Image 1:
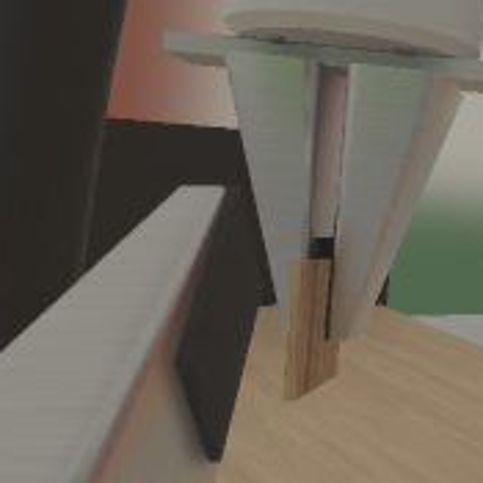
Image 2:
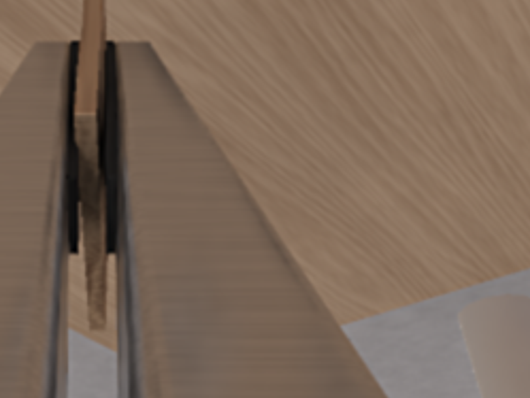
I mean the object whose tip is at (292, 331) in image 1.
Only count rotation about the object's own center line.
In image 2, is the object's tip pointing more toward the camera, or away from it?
Away

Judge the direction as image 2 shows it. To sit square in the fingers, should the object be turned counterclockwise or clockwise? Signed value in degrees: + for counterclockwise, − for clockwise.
2

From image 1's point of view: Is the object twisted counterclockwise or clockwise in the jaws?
Counterclockwise

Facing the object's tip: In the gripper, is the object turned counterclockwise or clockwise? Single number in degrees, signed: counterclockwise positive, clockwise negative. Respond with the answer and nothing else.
2

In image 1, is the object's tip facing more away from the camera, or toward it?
Toward
